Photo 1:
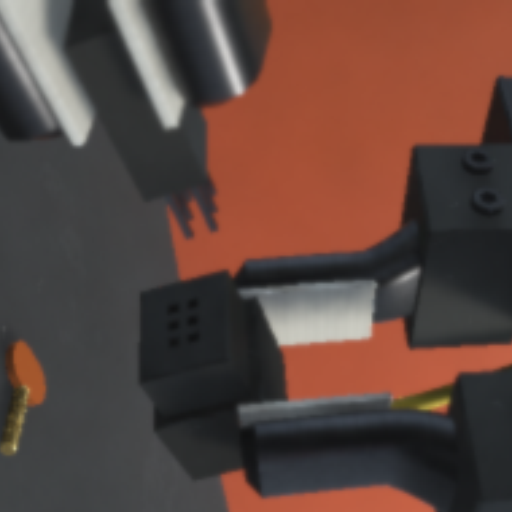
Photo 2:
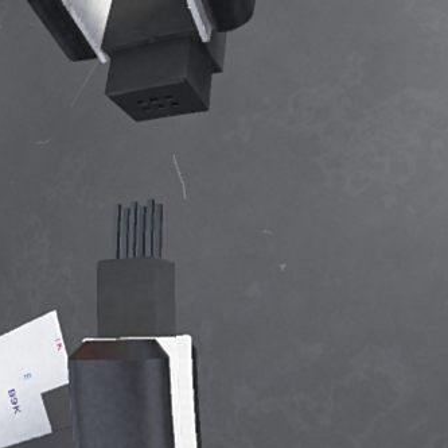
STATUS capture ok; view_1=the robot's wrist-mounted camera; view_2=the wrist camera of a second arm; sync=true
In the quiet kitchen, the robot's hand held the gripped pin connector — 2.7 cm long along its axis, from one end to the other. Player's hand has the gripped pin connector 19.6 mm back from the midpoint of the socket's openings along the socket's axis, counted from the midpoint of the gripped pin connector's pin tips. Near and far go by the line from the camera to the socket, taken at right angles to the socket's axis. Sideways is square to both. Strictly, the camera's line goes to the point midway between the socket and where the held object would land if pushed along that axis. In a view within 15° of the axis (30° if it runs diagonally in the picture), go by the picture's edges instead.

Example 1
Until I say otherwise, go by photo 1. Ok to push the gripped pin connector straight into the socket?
Not yet. Move the gripped pin connector 7.2 mm to the left and 5.6 mm away from the viewer. Then slide it straight in.
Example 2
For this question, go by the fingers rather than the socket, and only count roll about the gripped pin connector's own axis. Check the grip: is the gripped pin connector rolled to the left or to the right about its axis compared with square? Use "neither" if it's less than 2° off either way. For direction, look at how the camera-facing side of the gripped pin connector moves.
right
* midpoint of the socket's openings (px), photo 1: (182, 322)
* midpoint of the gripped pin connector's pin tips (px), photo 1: (201, 214)
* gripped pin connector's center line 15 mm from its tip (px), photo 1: (150, 107)
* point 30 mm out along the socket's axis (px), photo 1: (82, 150)
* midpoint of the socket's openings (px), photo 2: (157, 103)
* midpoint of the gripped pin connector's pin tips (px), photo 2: (138, 204)
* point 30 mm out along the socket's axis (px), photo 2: (147, 288)
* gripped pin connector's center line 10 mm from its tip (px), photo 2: (136, 279)
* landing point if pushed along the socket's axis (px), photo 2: (151, 75)
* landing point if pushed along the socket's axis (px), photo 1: (253, 323)
